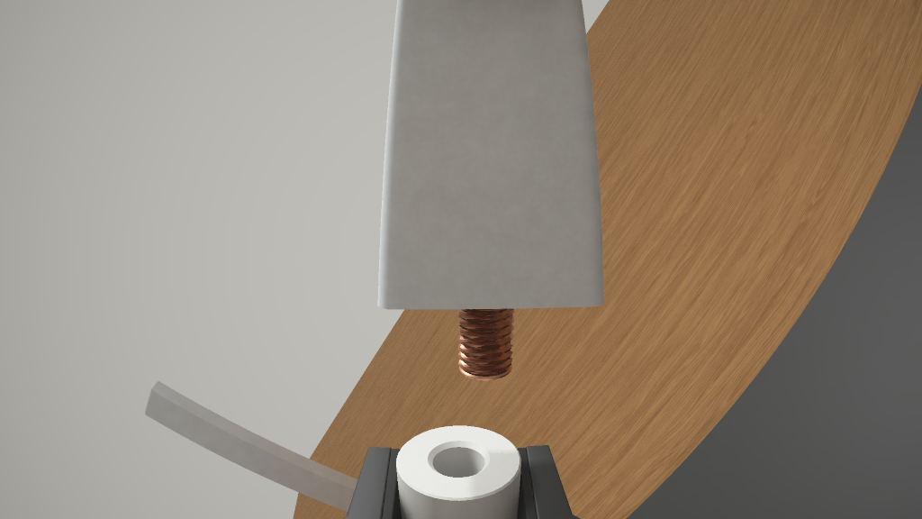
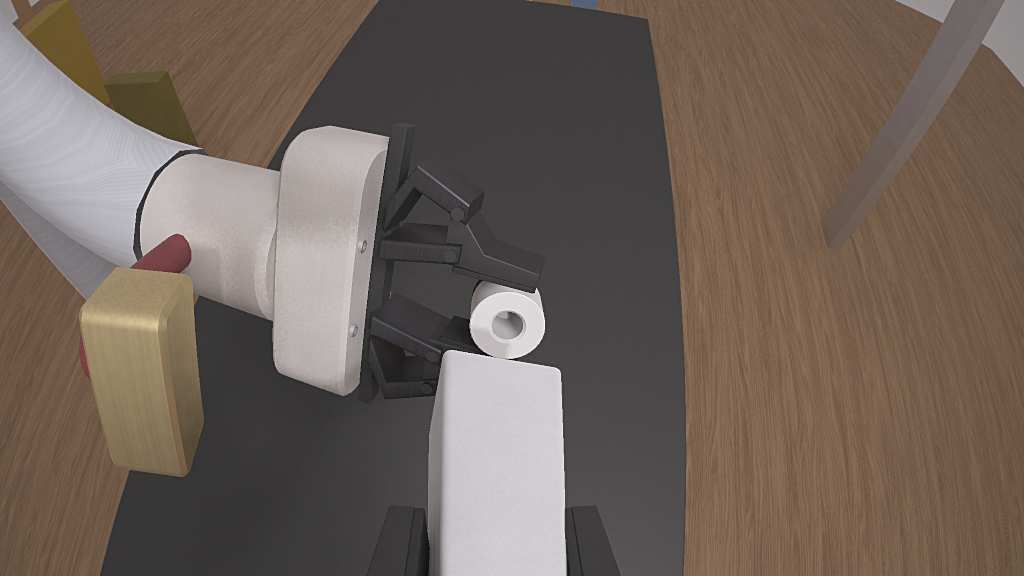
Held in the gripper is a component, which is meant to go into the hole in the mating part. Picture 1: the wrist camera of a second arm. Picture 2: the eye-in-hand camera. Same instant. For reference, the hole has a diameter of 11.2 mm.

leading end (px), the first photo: (485, 369)
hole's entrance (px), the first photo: (458, 458)
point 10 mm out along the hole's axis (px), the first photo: (458, 419)
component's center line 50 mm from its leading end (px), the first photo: (486, 83)
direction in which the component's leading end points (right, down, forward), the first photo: [0.01, 0.97, 0.23]
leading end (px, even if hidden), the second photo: (492, 373)
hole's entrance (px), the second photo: (507, 327)
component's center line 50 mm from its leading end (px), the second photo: (492, 487)
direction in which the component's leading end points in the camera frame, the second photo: [-0.03, -0.40, 0.92]
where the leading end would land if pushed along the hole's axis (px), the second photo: (492, 337)
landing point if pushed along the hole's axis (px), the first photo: (483, 470)
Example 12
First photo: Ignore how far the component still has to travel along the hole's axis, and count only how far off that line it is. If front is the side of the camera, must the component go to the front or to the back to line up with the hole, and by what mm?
To the back, 4.1 mm.
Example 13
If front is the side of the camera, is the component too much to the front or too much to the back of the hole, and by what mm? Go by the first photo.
Too much to the front, 4.1 mm.
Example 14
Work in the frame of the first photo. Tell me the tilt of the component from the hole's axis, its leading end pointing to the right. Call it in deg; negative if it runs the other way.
0
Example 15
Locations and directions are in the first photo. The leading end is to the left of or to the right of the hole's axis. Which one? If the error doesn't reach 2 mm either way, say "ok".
right
